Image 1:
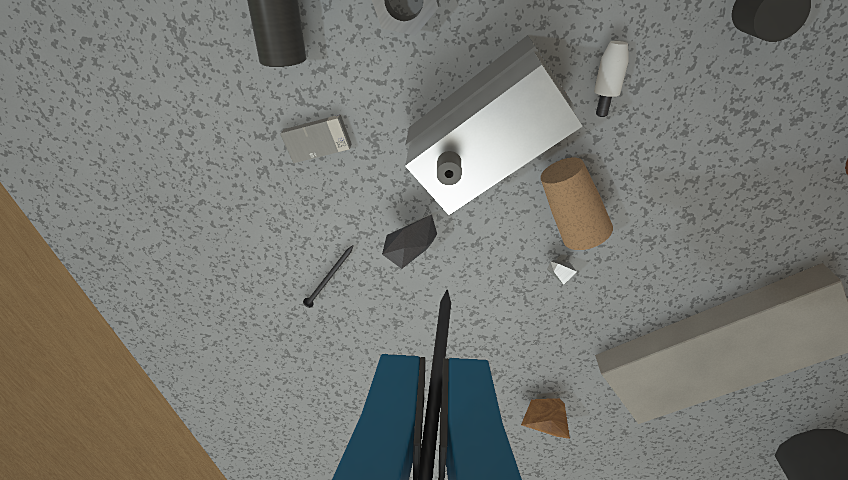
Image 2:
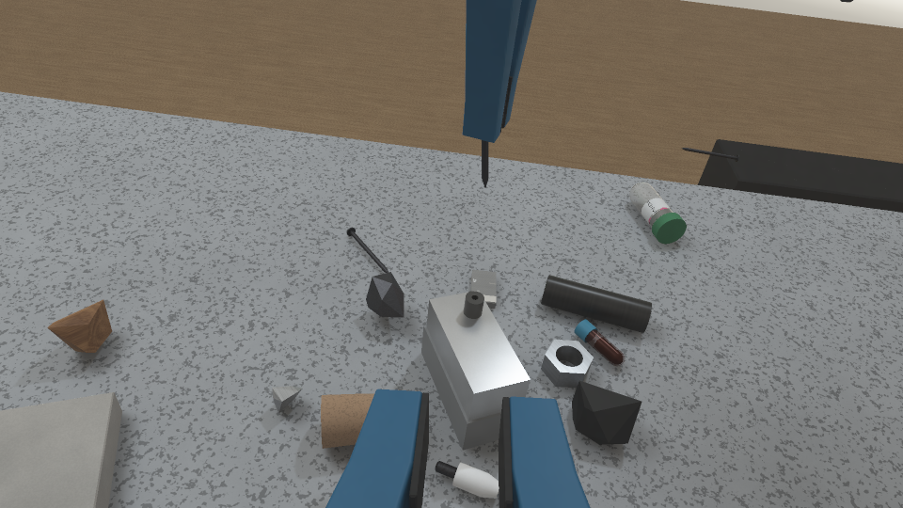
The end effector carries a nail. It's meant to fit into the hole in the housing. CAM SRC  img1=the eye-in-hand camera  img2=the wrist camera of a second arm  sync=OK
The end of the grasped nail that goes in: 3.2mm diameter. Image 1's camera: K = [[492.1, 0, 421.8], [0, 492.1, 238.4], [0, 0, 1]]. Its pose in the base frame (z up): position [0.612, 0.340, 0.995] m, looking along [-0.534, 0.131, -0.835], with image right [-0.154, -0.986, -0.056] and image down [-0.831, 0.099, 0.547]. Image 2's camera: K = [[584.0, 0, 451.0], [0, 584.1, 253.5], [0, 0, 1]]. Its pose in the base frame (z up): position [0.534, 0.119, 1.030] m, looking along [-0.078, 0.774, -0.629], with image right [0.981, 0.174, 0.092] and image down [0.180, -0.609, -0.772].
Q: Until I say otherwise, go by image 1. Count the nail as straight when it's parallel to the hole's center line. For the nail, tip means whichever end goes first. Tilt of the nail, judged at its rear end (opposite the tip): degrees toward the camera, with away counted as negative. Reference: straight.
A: -9°
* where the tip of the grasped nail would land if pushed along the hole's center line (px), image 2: [468, 296]
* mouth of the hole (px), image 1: [449, 174]
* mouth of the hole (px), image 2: [475, 297]
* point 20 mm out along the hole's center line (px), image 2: [479, 269]
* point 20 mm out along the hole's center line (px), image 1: [448, 197]
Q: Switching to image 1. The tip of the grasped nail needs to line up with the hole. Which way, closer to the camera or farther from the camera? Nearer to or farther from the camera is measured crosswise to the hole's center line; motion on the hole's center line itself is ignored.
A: closer
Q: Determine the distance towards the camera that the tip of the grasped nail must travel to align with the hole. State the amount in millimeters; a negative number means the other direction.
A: 3.4
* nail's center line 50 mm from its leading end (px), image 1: [426, 462]
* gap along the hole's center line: 69.9 mm
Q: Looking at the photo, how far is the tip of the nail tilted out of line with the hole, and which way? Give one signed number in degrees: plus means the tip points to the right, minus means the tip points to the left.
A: 4°
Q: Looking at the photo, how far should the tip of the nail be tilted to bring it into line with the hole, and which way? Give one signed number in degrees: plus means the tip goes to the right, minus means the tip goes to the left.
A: -4°
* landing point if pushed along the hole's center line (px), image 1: [449, 181]
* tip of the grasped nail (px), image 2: [485, 187]
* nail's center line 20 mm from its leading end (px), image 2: [485, 147]
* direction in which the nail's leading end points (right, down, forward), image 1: [0.13, -0.67, 0.73]
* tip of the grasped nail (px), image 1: [447, 290]
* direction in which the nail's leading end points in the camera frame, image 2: [0.04, 0.84, 0.53]
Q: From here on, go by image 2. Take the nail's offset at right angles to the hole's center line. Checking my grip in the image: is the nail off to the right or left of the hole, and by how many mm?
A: Left, 3.4 mm
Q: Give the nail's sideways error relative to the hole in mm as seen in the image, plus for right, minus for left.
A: -3.4 mm
